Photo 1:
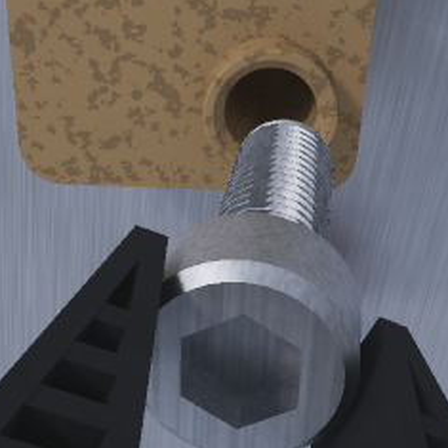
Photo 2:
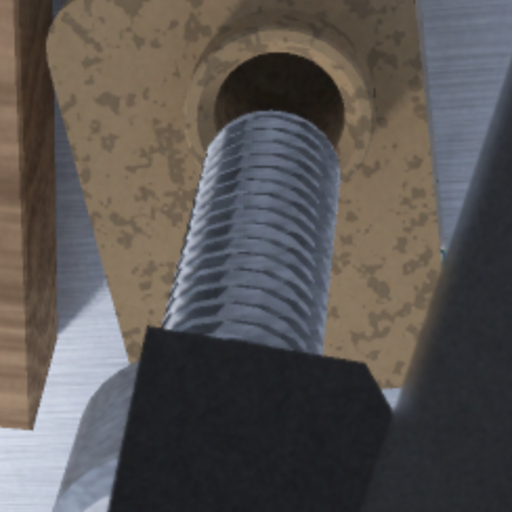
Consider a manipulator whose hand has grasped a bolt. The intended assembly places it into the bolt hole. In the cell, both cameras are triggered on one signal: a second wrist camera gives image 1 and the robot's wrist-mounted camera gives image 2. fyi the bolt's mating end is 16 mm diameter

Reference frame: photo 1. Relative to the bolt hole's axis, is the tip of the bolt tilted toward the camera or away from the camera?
away

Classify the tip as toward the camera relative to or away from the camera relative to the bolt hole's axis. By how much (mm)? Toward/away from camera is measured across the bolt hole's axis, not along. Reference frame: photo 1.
away, 1 mm

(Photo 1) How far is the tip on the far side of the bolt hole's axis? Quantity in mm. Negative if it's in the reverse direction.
+1

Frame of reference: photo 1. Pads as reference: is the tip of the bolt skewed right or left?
right

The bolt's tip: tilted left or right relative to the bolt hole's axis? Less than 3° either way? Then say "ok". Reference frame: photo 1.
right

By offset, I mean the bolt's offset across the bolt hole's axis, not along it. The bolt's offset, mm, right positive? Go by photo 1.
1 mm

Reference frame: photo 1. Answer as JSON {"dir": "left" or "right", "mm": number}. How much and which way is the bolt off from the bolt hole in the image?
{"dir": "right", "mm": 1}
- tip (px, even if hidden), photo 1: (284, 164)
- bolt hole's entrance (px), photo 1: (271, 116)
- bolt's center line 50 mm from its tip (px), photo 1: (250, 323)
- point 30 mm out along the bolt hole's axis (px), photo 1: (279, 192)
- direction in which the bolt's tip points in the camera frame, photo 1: [0.10, -0.46, 0.88]
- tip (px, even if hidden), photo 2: (272, 169)
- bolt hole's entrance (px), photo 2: (278, 122)
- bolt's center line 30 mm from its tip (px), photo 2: (243, 335)
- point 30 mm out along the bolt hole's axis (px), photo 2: (262, 226)
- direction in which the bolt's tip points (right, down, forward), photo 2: [0.11, -0.67, 0.73]
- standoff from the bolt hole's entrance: 18 mm
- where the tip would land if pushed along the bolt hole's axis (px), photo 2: (281, 110)
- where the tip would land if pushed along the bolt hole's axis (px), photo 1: (279, 120)
